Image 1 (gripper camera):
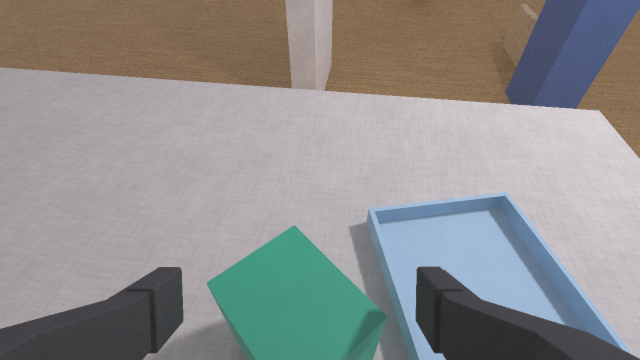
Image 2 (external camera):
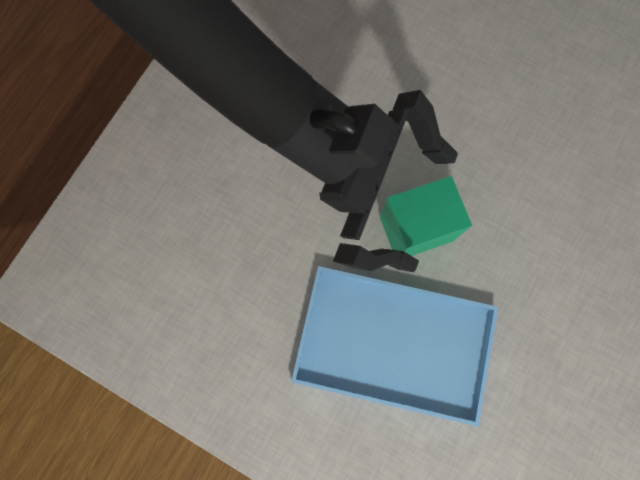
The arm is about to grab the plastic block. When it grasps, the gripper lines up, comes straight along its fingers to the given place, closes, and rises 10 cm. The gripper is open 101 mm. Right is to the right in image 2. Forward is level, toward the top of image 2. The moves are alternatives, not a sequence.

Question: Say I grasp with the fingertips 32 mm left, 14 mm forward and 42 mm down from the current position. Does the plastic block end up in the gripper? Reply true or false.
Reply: false

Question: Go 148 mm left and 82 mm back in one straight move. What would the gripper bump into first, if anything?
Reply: Nothing

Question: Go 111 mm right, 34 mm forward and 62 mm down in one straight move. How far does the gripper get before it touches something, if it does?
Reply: About 27 mm

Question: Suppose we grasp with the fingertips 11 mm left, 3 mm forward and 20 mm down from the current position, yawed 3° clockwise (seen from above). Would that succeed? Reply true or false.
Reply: false

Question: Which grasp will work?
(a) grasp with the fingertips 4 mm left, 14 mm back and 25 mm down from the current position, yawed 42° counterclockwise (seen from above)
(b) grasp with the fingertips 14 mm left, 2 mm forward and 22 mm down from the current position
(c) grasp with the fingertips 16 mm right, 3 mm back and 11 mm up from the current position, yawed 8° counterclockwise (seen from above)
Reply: (a)

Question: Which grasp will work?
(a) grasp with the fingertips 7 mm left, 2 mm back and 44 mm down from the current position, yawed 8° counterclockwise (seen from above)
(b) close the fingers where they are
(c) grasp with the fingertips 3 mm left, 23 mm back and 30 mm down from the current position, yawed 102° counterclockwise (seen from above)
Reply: (a)
